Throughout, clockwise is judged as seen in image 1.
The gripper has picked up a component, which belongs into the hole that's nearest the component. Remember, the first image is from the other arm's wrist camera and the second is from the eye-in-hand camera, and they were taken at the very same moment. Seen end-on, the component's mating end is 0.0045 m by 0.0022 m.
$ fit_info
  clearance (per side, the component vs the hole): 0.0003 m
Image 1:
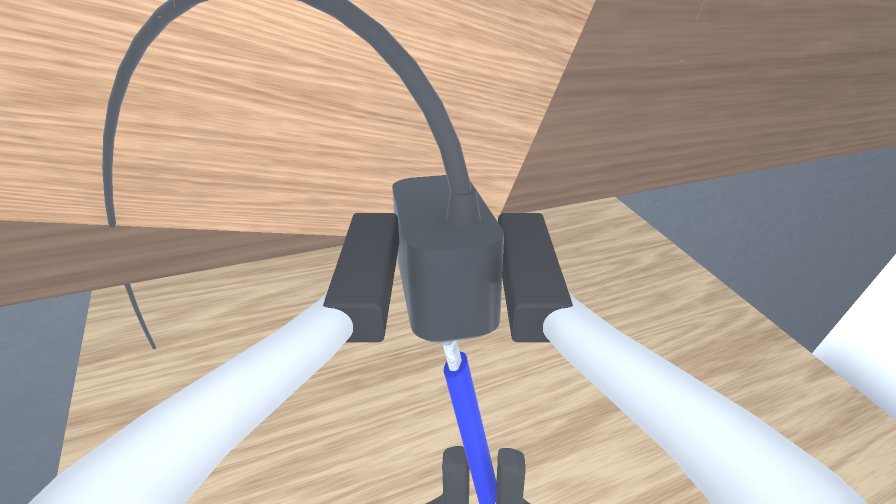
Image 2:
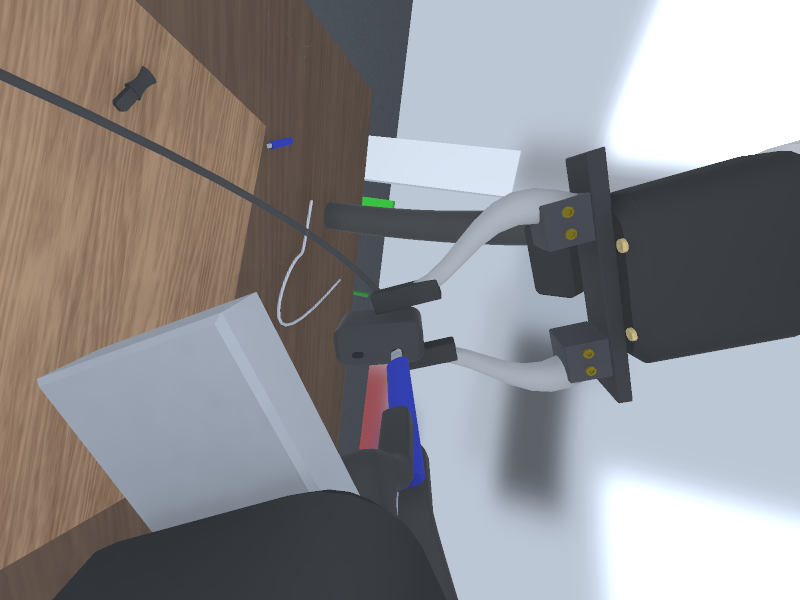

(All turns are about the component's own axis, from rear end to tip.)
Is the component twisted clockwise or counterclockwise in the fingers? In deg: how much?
clockwise, 13°

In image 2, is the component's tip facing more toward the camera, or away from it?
away
